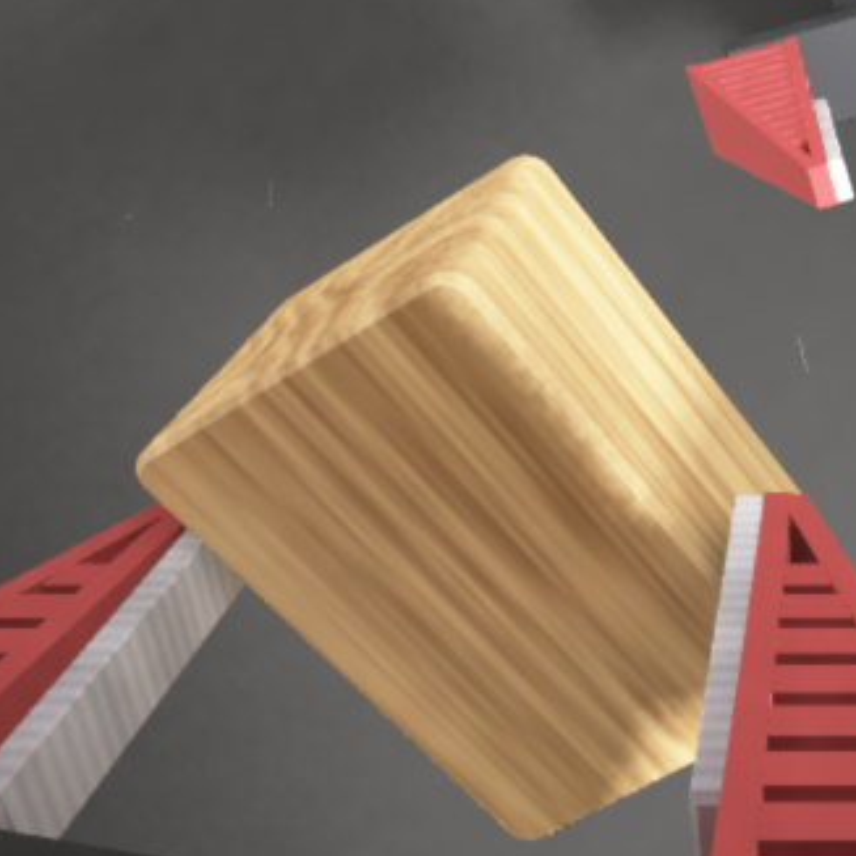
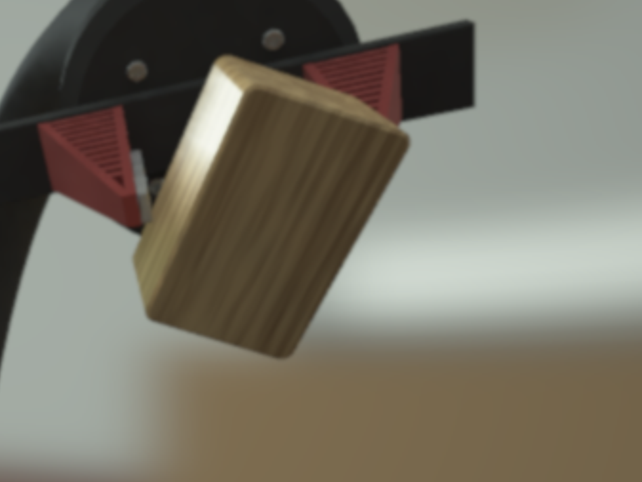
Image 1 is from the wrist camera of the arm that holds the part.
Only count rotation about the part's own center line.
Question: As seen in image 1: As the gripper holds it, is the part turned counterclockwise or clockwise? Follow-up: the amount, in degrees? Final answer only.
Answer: counterclockwise, 31°
